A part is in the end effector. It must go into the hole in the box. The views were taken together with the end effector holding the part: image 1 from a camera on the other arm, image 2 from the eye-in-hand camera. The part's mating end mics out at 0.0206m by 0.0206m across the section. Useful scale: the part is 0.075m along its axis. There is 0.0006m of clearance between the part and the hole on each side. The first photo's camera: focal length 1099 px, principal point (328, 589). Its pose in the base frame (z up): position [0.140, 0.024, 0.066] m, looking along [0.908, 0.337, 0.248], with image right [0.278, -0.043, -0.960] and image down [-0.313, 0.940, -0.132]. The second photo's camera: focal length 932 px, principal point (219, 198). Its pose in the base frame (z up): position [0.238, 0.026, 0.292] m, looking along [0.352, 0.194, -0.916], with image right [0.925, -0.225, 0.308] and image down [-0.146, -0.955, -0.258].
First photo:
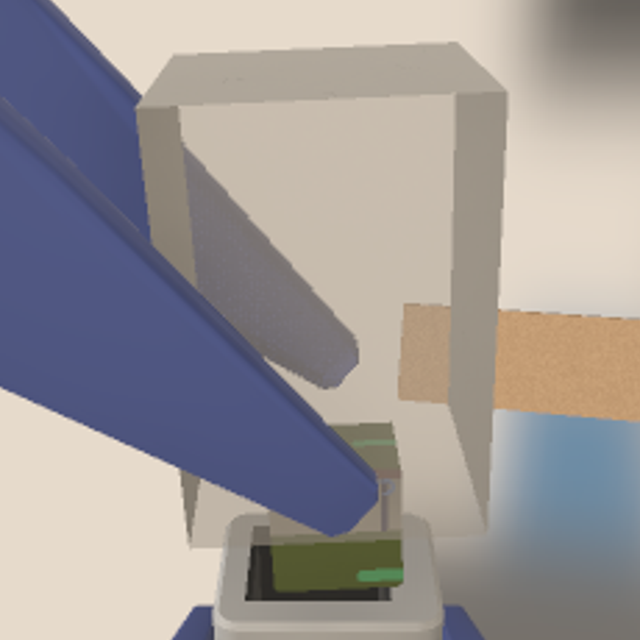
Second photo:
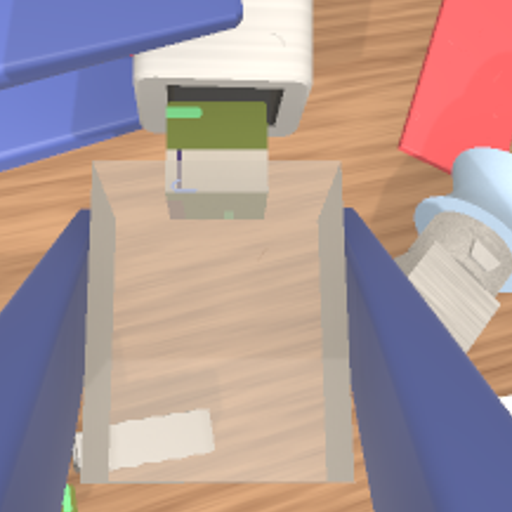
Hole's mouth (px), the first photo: (318, 561)
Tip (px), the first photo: (336, 557)
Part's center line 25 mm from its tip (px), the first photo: (331, 421)
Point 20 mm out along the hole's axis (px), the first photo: (318, 457)
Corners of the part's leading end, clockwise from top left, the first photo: (279, 531), (390, 526), (399, 586), (278, 591)
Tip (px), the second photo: (216, 119)
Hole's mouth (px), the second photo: (223, 107)
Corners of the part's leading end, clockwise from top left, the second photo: (169, 101), (264, 101), (260, 134), (173, 134)
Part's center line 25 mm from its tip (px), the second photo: (216, 230)
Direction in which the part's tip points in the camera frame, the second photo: [0.00, -0.96, 0.28]
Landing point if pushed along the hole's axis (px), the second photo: (216, 111)
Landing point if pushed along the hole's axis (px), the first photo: (336, 566)
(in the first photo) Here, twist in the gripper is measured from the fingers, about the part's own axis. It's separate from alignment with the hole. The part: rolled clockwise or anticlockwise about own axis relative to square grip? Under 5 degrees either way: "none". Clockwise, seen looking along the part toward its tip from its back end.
none
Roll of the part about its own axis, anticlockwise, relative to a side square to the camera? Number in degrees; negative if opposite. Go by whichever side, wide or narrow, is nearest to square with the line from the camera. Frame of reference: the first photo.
1
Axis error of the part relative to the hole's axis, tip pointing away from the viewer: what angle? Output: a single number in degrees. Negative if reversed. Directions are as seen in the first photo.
-1
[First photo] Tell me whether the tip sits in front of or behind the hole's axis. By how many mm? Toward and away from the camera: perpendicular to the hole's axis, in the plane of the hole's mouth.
1.4 mm in front
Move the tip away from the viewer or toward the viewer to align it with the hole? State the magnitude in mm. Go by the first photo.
1.4 mm away
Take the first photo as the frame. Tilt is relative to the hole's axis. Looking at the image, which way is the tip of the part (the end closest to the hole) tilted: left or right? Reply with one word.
right
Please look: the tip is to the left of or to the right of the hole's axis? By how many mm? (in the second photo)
1.4 mm left
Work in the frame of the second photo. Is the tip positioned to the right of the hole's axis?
No
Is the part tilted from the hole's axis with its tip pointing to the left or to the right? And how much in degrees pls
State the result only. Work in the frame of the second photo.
1 degree left
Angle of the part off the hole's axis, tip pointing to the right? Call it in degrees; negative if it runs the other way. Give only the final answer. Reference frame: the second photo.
-1
